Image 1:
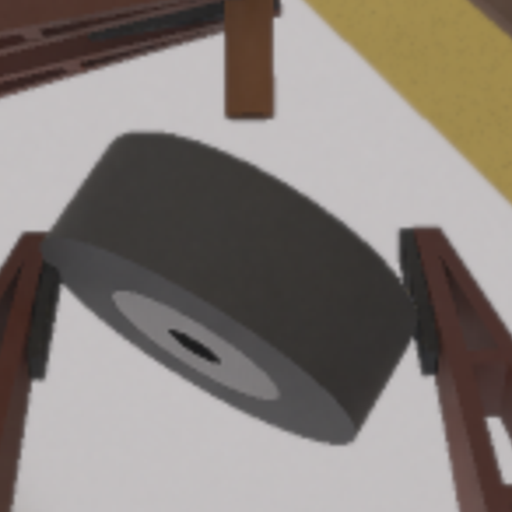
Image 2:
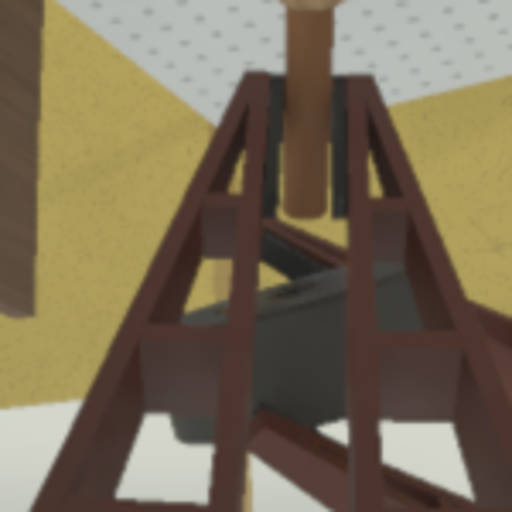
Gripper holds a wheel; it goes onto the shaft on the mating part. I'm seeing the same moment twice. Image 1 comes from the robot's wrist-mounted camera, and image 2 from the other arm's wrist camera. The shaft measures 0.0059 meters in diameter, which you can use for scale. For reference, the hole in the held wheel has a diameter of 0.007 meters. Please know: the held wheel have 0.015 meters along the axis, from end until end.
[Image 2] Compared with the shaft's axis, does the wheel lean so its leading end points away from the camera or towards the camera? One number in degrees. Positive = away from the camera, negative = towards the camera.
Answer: 31

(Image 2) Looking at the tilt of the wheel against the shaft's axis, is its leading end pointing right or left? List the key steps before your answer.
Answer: Leading end at [293, 291]
10 mm back along its center line: [312, 360]
If it were straight, that would be at [291, 347]
The difference has a component of 20.8 px right
At about 7.15 px/mm, that's 20.8 / 7.15 = 2.9 mm
Its tail end leans asin(2.9 / 10) = 17° that way, so its leading end points left
Answer: left

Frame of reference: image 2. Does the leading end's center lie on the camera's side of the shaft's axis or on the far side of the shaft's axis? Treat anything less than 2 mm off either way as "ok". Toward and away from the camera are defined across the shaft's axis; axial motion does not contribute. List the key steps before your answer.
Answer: Image 2: leading end at [293, 291], shaft at [305, 208]
Image 1: leading end at [263, 238], shaft at [250, 117]
Let g be the gap along the axis, d the offset away from image 2's camera, and s the offset to the right in image 2
s ≈ -1.3 mm
In image 2 it looks 11.5 mm out along the axis: 0.85 g - 0.53 d = 11.5
In image 1 it looks 1.3 mm across the axis (right is positive): 0.99 d - 0.12 s = 1.3
Solving: g = 14.2 mm, d = 1.2 mm
Answer: ok
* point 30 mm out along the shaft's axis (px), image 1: [253, 372]
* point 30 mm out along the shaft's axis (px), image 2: [299, 383]
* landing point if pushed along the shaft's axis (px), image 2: [295, 203]
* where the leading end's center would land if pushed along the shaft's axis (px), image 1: [261, 118]

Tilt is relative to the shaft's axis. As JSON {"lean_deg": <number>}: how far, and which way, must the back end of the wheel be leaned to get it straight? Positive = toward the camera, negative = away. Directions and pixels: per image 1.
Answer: {"lean_deg": -16}

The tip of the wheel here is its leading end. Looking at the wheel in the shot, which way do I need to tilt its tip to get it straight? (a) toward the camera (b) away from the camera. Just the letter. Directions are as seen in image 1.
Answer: a
